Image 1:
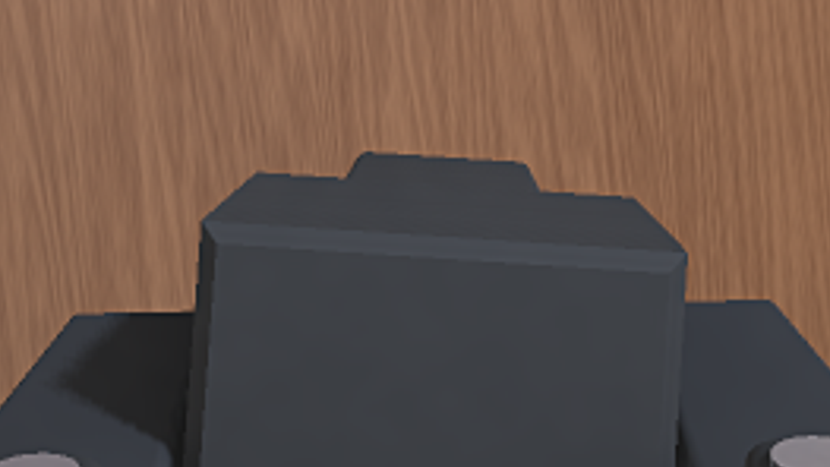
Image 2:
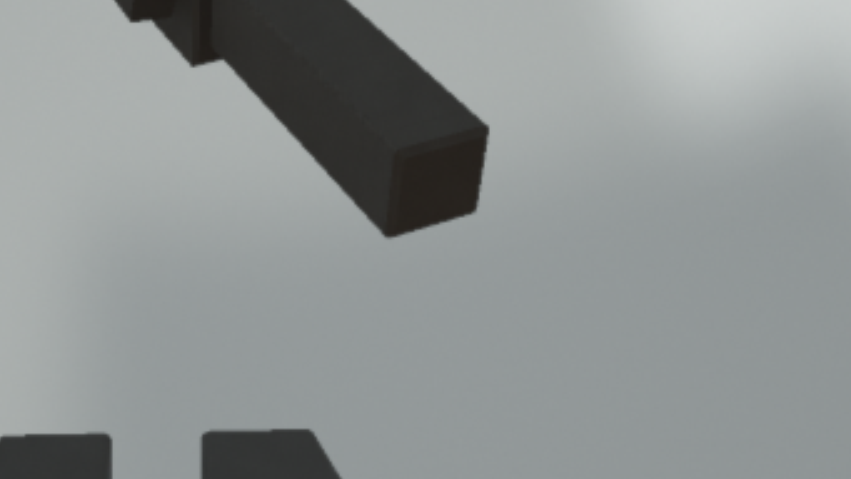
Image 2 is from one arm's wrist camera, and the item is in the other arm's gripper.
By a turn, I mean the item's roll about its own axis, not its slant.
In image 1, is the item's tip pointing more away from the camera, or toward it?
away
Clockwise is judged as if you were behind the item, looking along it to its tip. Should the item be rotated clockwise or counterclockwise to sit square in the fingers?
counterclockwise
